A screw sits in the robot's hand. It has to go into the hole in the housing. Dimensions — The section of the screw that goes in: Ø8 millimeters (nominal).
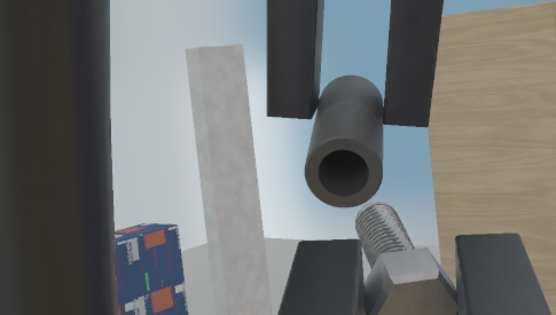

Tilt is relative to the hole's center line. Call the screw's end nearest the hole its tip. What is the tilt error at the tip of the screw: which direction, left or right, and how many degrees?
Left, 12°

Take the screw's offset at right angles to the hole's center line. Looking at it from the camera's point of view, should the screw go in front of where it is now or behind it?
front

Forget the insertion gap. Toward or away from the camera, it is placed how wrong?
Too far away from the camera

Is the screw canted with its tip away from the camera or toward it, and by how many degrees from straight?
Tip away from the camera, 2°

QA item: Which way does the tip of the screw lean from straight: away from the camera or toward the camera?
The tip leans 2° away from the camera.

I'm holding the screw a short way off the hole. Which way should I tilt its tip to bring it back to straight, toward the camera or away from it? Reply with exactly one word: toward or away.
toward

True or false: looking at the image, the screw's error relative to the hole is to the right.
True
